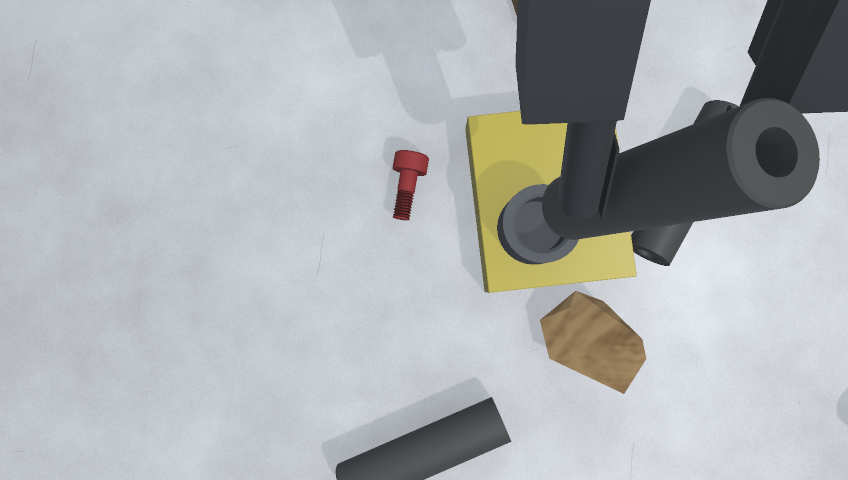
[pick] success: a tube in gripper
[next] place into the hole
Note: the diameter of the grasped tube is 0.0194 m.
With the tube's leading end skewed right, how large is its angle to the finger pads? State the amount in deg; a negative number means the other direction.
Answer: -19
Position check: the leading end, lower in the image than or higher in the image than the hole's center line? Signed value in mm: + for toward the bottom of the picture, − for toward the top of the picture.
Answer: 0.0
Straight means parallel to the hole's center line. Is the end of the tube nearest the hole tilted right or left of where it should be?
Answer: left
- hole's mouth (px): [542, 223]
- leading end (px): [572, 207]
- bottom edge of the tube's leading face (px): [573, 239]
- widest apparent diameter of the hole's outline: 55 px
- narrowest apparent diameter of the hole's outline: 53 px
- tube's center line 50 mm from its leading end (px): [690, 175]
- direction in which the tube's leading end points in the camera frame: [-0.24, 0.08, 0.97]
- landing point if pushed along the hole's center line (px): [542, 223]
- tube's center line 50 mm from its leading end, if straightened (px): [631, 174]
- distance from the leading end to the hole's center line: 0.0 mm
